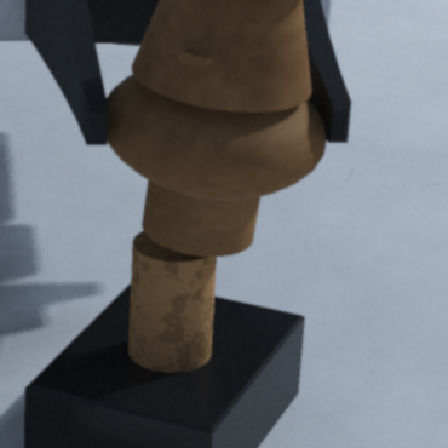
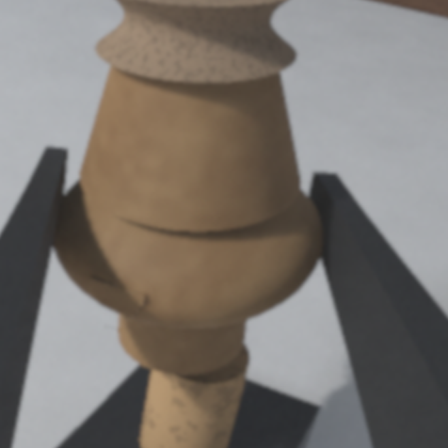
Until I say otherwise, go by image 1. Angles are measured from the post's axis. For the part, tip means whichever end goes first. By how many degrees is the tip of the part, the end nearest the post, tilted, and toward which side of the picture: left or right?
5° to the left

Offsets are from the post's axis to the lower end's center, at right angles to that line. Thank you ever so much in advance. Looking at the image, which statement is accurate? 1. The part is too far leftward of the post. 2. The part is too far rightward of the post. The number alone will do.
2

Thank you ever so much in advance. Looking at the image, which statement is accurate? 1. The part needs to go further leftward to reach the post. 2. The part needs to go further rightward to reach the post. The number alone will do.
1
